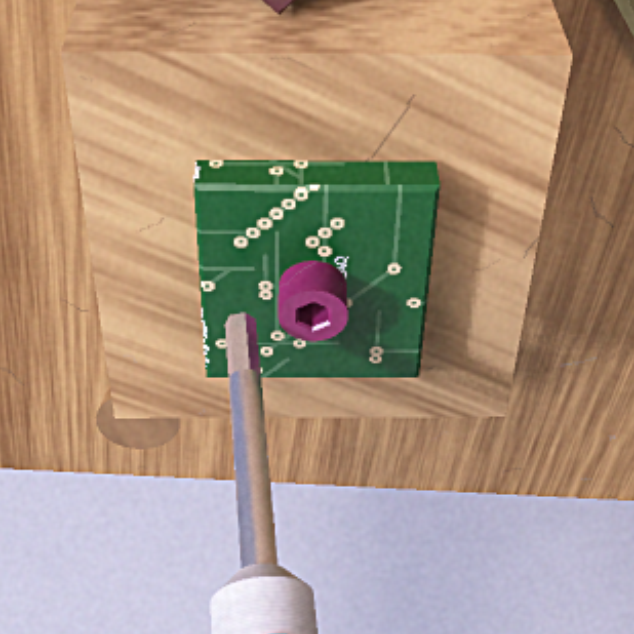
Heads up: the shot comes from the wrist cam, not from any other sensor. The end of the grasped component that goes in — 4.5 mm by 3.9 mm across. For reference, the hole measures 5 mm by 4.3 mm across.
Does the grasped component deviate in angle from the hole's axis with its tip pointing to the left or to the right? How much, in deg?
6° left
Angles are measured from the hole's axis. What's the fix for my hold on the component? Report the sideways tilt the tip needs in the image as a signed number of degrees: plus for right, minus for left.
6°
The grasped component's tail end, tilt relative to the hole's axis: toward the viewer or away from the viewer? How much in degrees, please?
9° away
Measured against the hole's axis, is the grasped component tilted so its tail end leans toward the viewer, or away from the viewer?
Away
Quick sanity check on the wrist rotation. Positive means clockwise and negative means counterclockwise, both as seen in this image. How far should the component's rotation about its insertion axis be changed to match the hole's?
-18°
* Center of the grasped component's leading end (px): (240, 320)
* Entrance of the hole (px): (313, 316)
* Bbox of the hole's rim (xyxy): [298, 304, 328, 328]
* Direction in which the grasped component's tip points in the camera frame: [-0.11, -0.74, 0.66]
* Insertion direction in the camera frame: [-0.02, -0.63, 0.77]
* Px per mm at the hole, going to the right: 7.0
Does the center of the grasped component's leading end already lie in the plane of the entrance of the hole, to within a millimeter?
Yes
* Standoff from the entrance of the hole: 0.5 mm
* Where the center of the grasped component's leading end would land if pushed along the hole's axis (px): (240, 317)
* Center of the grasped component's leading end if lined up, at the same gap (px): (313, 318)
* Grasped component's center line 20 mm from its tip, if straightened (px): (234, 428)
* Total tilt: 11°
